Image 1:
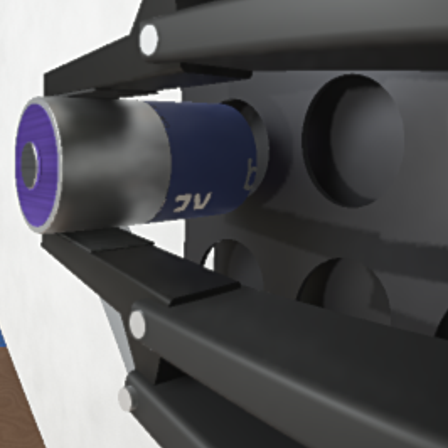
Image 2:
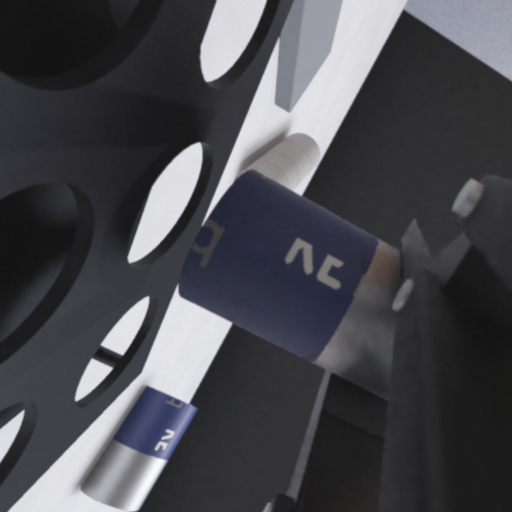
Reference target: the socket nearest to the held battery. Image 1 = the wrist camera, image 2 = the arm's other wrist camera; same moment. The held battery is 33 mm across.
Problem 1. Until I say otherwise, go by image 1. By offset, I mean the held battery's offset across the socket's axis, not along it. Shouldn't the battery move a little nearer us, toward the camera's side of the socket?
No

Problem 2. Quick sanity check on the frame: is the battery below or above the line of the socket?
Below

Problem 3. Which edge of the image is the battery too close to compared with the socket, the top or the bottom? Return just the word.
bottom
